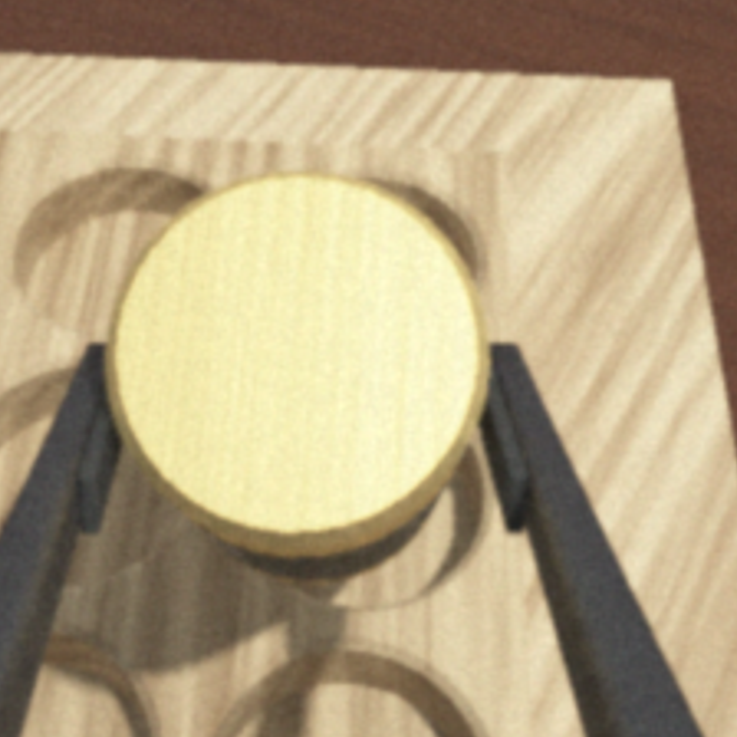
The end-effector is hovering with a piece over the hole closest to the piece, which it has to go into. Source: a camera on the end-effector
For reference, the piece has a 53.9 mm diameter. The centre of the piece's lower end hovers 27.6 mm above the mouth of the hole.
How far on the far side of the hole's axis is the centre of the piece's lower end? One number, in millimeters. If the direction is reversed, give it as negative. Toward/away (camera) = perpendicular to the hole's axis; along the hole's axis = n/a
-7
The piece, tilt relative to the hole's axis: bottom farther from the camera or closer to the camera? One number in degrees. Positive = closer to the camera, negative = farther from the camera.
-21
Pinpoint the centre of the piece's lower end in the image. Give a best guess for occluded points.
(314, 446)
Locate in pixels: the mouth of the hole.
(360, 481)
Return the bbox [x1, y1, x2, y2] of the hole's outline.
[235, 376, 484, 602]
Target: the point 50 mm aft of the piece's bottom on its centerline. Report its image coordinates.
(305, 398)
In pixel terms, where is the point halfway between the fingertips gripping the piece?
(302, 363)
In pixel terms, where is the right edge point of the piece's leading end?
(437, 449)
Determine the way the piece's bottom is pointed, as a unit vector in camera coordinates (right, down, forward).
[0.04, 0.35, 0.94]
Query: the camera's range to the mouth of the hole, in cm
29.1 cm
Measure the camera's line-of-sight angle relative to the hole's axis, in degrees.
28°
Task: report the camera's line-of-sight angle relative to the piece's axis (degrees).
9°
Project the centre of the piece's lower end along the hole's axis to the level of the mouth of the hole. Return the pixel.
(314, 510)
